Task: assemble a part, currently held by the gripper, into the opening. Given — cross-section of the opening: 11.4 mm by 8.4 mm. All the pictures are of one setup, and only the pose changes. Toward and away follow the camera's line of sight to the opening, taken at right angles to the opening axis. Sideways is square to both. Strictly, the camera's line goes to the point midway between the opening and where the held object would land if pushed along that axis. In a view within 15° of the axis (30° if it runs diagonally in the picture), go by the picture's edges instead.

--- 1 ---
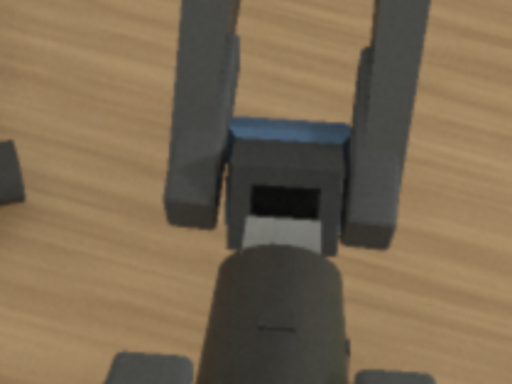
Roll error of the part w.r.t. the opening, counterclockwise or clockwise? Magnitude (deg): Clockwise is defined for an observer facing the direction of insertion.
0°
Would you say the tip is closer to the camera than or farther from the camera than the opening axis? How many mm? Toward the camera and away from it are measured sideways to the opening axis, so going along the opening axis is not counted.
0.0 mm
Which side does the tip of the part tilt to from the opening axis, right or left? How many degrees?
0°
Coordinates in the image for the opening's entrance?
x=284, y=210
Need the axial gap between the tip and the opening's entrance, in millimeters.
15.2 mm

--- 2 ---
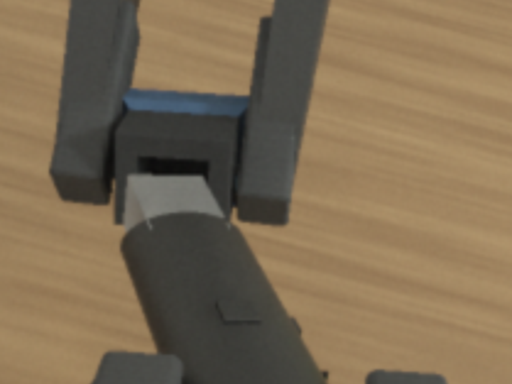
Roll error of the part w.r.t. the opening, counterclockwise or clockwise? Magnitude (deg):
Clockwise, 4°
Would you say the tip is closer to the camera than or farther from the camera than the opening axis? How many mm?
Closer, 1.4 mm
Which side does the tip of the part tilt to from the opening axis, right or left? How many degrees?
Left, 20°
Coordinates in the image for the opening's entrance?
x=172, y=183
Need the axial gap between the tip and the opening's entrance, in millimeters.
12.6 mm

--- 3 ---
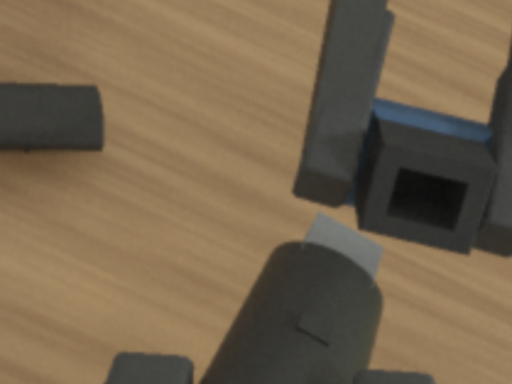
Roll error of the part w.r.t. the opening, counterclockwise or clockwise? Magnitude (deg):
Clockwise, 14°
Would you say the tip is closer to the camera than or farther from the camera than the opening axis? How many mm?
Farther, 1.3 mm
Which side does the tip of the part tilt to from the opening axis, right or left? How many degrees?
Right, 9°
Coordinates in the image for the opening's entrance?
x=427, y=199
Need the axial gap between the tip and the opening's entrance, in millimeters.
11.6 mm

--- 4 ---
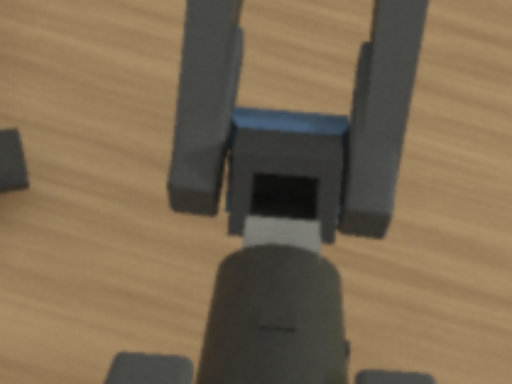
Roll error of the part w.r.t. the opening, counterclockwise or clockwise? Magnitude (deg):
0°
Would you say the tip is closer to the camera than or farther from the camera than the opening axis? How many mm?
0.0 mm
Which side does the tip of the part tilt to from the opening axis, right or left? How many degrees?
0°
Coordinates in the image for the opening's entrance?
x=284, y=198
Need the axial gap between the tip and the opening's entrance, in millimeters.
21.6 mm

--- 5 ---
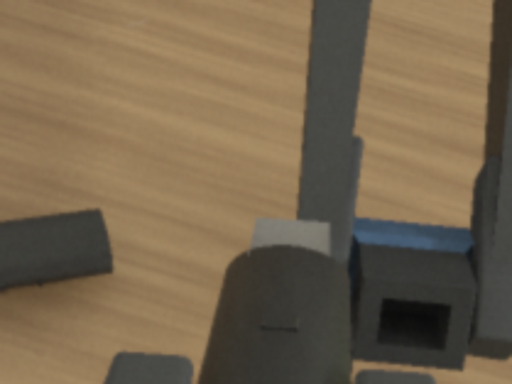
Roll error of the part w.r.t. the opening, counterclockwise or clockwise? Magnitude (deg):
Counterclockwise, 2°
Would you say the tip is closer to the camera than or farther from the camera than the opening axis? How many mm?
Closer, 19.9 mm
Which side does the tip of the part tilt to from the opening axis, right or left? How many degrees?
Right, 1°
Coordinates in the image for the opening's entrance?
x=413, y=324
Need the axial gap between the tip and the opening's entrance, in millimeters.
10.5 mm

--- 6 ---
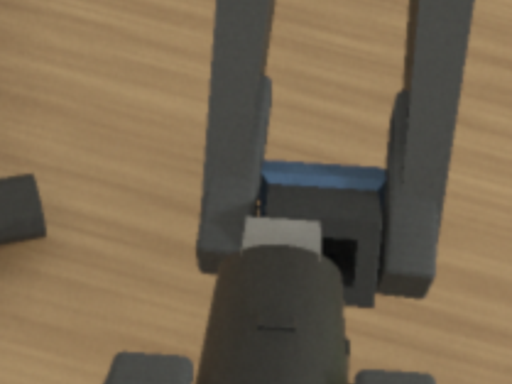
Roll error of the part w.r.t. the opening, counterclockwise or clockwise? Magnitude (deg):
0°
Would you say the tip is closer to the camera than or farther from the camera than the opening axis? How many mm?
Closer, 6.3 mm
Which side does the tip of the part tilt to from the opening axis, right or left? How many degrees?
0°
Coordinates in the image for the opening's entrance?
x=320, y=261
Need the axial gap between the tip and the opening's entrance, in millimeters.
8.9 mm

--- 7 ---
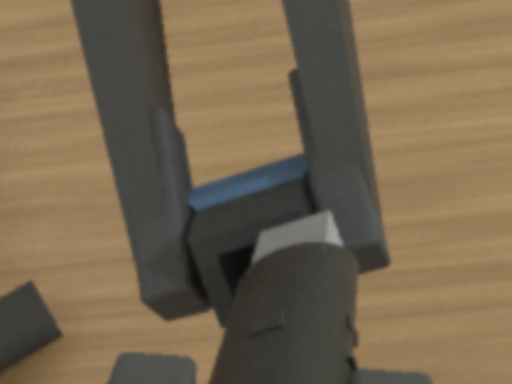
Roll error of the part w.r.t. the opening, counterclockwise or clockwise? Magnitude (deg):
Counterclockwise, 2°
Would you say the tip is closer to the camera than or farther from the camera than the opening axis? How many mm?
Closer, 4.8 mm
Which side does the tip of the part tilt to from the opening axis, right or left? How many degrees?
Right, 3°
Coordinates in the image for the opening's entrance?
x=260, y=268
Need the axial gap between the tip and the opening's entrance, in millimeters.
0.5 mm

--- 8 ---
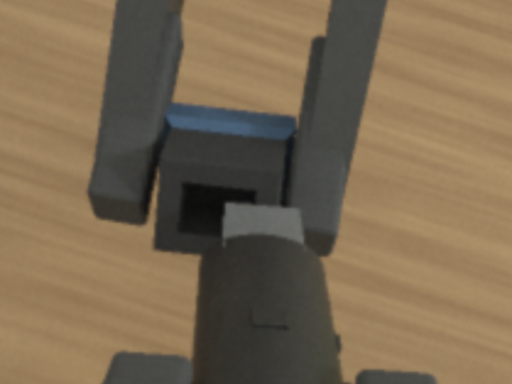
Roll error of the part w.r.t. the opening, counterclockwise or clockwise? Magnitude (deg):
Counterclockwise, 1°
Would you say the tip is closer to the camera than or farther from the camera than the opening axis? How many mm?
Farther, 1.3 mm
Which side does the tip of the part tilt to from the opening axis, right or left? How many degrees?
Left, 4°
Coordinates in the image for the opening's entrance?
x=216, y=211
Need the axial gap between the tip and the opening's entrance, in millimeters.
0.7 mm
